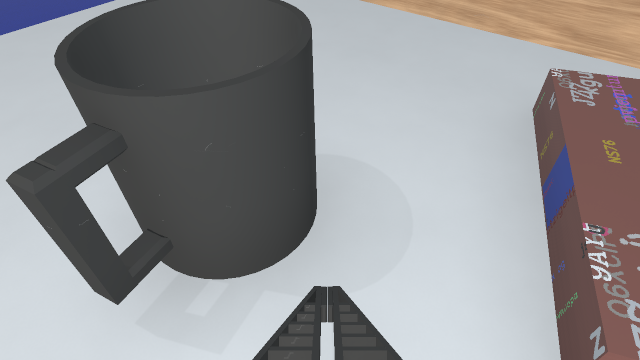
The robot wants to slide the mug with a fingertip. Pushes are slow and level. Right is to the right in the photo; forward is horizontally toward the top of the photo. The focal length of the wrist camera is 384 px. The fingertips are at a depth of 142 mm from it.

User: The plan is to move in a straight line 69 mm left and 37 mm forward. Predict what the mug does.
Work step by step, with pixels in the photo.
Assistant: The push goes from (327, 293) to (168, 218).
In the photo, it goes mostly left.
The center of mass is at (210, 156). Projected to the push's height, it's at (220, 192).
The push's line passes below the center of mass.
Pushing left, below the center of mass, turns it clockwise.
Answer: It slides, and turns clockwise by about 35° (seen from above).

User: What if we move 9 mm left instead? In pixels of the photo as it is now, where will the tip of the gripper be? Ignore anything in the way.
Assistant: (303, 294)

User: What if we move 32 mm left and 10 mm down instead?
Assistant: (244, 307)
